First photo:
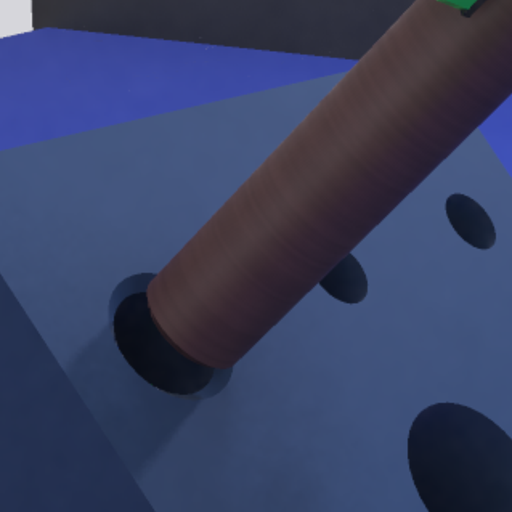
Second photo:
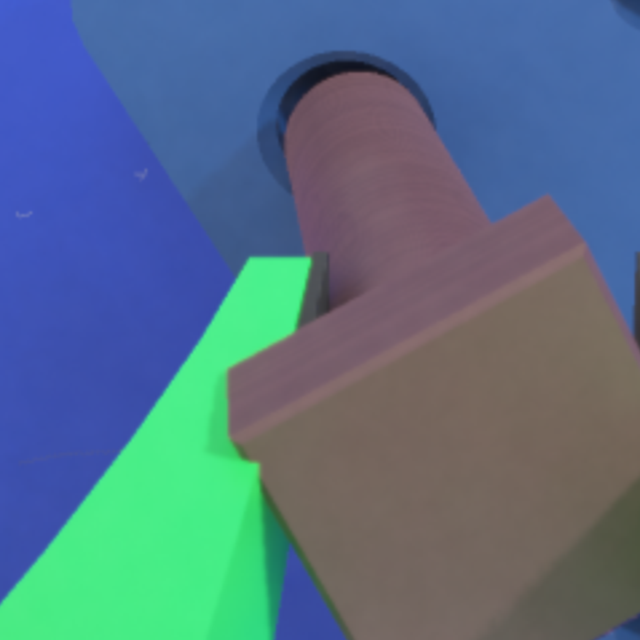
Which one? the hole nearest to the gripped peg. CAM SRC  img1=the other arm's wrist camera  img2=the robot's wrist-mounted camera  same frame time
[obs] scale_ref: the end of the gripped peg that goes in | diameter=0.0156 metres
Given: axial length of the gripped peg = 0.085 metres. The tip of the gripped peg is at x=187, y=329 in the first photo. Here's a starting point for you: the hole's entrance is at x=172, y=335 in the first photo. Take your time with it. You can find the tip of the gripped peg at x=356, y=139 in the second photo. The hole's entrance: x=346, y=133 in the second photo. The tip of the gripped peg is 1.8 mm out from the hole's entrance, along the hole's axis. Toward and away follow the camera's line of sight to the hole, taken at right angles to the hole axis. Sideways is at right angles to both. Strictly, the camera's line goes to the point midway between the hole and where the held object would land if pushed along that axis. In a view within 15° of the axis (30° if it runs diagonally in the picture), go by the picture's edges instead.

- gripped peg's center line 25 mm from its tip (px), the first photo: x=310, y=203
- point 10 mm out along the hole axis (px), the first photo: x=212, y=296
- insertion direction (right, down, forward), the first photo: [-0.58, 0.42, 0.69]
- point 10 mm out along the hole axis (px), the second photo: x=338, y=174
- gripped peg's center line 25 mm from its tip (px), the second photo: x=381, y=204
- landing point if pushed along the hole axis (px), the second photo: x=357, y=132
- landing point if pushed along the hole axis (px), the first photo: x=179, y=336
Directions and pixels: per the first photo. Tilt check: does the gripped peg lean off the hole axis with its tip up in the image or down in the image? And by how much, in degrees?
1 degree down
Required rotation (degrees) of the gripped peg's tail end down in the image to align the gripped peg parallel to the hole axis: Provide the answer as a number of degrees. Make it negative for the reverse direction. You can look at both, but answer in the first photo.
1
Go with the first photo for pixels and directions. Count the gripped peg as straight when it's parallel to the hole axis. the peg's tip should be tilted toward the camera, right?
no
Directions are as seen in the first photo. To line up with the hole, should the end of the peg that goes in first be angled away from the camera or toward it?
away
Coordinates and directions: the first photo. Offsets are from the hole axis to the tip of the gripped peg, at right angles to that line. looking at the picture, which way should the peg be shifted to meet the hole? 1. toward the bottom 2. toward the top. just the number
2
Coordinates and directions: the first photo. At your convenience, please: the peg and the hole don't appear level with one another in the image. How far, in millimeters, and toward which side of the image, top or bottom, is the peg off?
Toward the bottom, 1 mm
